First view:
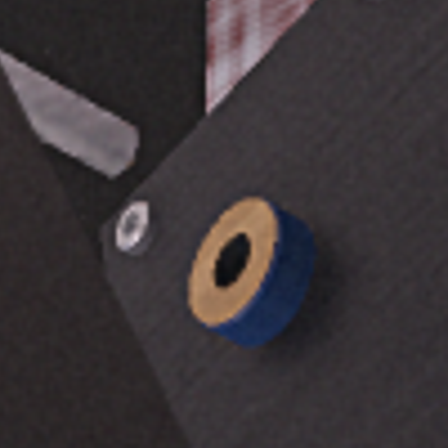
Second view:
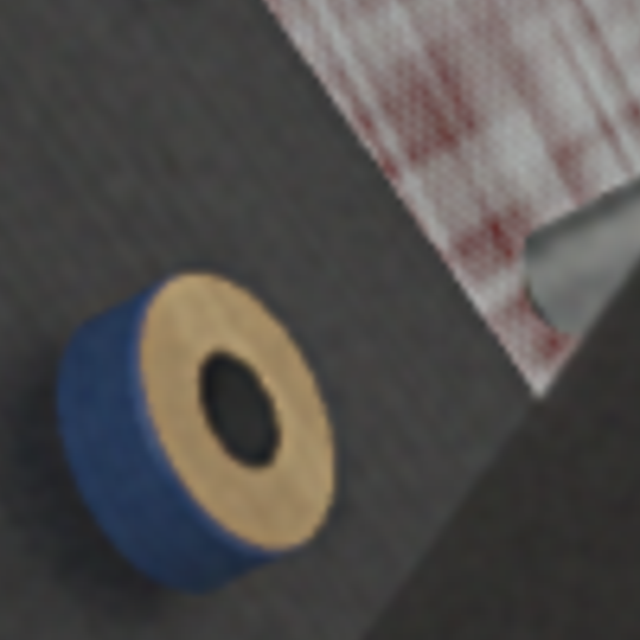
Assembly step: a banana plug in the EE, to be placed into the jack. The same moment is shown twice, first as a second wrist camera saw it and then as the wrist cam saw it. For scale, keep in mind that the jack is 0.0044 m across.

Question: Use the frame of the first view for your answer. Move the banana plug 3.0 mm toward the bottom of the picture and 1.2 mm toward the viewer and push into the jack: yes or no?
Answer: Yes. It's already straight, so go ahead.
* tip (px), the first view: [127, 154]
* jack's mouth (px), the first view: [232, 261]
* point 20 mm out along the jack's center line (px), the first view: [8, 137]
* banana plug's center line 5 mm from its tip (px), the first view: [71, 123]
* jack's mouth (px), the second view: [238, 410]
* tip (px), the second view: [545, 289]
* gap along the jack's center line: 10.7 mm
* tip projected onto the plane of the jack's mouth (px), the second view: [296, 417]
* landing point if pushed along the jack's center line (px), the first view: [244, 220]
